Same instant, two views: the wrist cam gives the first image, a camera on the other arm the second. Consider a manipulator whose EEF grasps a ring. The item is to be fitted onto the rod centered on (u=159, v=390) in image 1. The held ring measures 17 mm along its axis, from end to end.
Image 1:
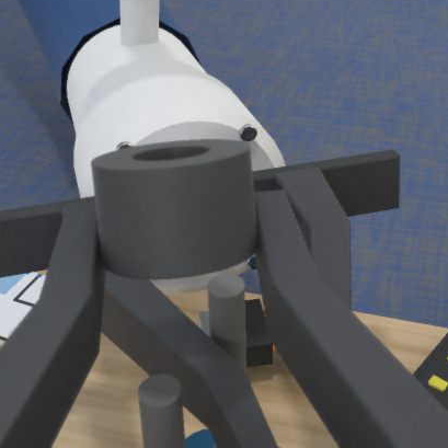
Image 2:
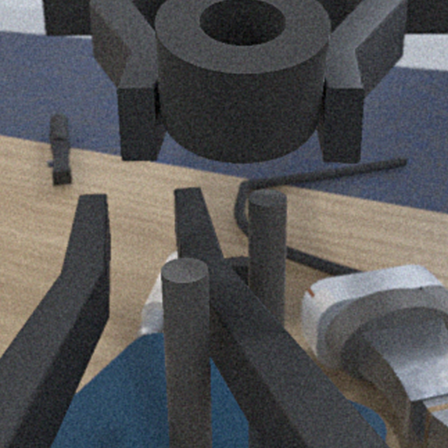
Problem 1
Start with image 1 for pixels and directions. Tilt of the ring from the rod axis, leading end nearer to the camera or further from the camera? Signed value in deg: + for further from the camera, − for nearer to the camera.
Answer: -21

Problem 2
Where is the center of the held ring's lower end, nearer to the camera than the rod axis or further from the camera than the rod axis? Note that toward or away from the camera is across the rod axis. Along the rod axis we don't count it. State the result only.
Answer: further

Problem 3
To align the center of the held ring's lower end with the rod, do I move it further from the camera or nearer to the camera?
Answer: nearer

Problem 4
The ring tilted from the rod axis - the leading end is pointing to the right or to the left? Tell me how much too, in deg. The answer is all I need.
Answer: right, 1 degree

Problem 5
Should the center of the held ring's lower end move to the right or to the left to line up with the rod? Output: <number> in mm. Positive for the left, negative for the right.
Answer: +5.3

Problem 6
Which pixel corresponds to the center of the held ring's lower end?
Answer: (181, 254)

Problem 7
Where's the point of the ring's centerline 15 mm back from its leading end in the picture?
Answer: (172, 167)

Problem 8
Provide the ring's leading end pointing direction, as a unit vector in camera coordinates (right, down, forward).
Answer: [0.08, 0.99, 0.13]

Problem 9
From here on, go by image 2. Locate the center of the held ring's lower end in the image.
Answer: (239, 109)

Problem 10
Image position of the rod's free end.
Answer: (267, 197)

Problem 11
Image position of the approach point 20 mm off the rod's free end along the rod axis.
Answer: (268, 96)

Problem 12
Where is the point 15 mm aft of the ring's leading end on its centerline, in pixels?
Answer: (242, 34)

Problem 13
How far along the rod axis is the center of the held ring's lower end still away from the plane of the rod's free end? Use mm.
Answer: 20.8 mm

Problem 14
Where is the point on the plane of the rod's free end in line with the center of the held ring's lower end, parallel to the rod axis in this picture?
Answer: (240, 221)

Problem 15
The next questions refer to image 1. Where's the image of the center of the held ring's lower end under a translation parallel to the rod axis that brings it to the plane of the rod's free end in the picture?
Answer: (187, 346)
